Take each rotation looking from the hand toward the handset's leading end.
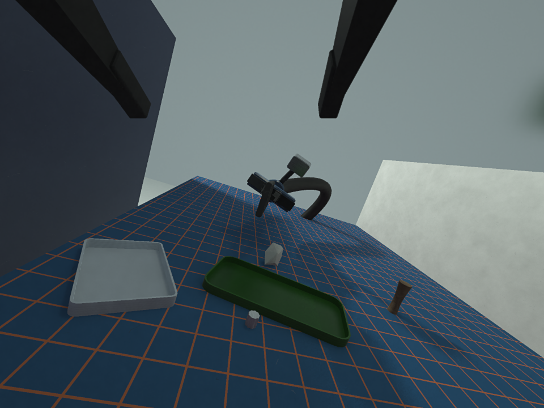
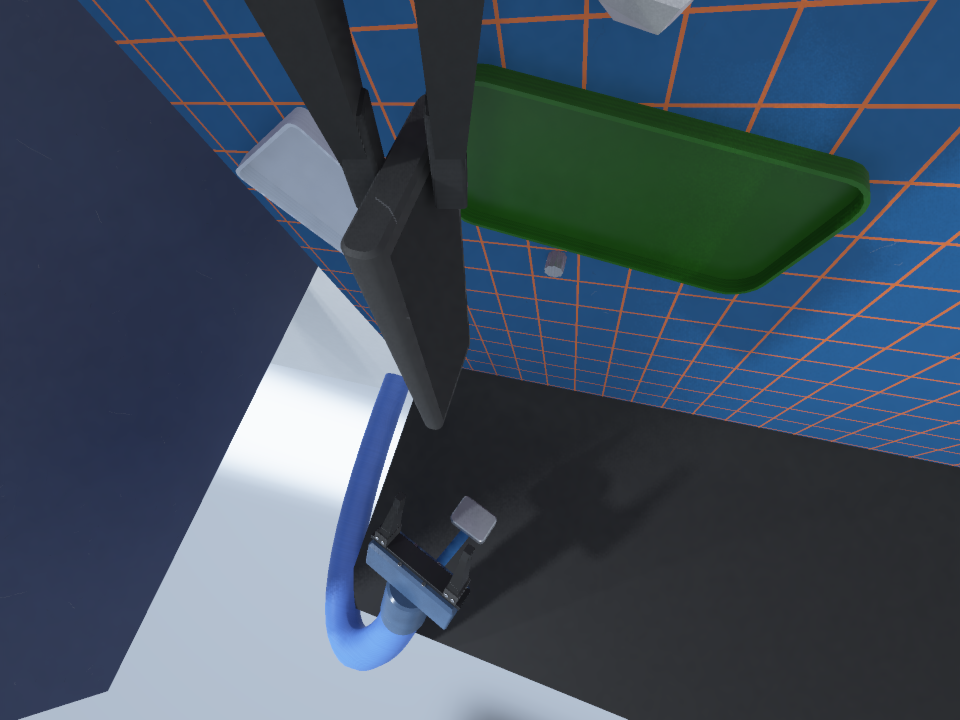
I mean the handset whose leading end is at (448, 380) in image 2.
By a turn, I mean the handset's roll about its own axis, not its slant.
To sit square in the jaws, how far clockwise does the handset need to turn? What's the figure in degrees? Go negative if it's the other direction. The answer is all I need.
-16
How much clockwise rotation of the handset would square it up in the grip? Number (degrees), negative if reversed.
-16
